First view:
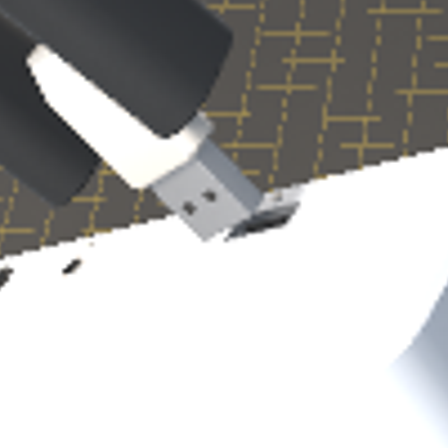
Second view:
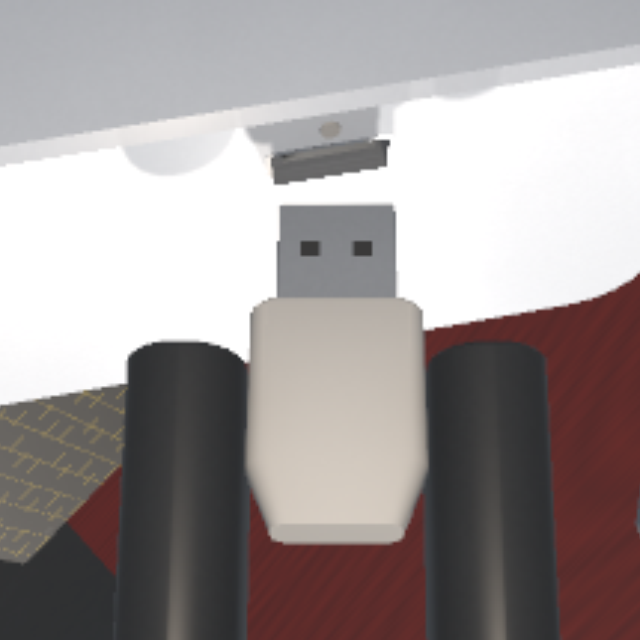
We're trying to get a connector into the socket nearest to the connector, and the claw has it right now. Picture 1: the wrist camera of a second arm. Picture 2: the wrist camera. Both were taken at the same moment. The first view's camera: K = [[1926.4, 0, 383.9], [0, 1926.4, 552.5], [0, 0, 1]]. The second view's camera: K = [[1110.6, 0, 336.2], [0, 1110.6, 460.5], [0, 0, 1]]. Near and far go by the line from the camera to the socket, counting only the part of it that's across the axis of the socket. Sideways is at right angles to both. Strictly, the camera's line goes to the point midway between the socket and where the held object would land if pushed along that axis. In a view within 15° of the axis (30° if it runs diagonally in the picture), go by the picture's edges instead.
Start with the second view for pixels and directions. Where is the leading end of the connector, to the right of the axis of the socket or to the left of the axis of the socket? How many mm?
0.7 mm left
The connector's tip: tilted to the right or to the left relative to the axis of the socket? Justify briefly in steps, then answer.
Tip at (336, 216)
30 mm back along its center line: (336, 480)
If it were straight, that would be at (400, 475)
The difference has a component of 62.6 px to the left
At about 10.65 px/mm, that's 62.6 / 10.65 = 5.9 mm
Its back end leans asin(5.9 / 30) = 11° that way, so its tip points to the right
Answer: Right
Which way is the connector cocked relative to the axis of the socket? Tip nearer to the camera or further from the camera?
Further
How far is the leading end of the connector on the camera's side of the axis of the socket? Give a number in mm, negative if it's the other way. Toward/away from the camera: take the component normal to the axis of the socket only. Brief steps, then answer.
The second view: tip at (336, 216), socket at (330, 162)
The first view: tip at (234, 220), socket at (262, 221)
Let g be the gap along the axis, d the offset away from the second view's camera, and s the offset to the right in the second view
s ≈ -0.7 mm
In the second view it looks 5.4 mm out along the axis: 0.79 g + 0.61 d = 5.4
In the first view it looks 2.5 mm out along the axis: 0.92 g - 0.3 d - 0.25 s = 2.5
Solving: g = 3.8 mm, d = 3.9 mm
Answer: -3.9
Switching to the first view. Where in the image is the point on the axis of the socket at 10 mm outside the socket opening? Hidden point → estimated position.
(223, 168)
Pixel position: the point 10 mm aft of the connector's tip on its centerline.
(185, 170)
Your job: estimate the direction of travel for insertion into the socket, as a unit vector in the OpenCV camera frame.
[0.52, 0.66, 0.54]
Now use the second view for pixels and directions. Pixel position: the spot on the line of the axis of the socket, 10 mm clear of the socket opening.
(350, 242)
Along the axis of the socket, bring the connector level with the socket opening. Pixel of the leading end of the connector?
(329, 186)
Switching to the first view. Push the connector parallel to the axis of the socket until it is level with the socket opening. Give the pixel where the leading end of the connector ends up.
(249, 240)
